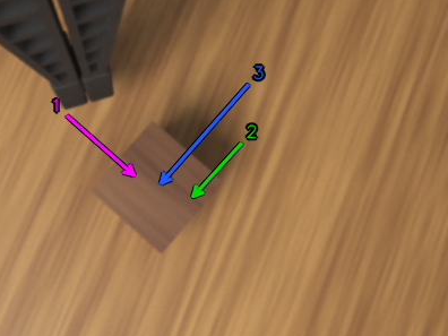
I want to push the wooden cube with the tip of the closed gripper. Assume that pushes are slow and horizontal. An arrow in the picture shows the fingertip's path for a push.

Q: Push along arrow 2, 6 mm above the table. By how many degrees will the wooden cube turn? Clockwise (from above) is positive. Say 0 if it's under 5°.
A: 34
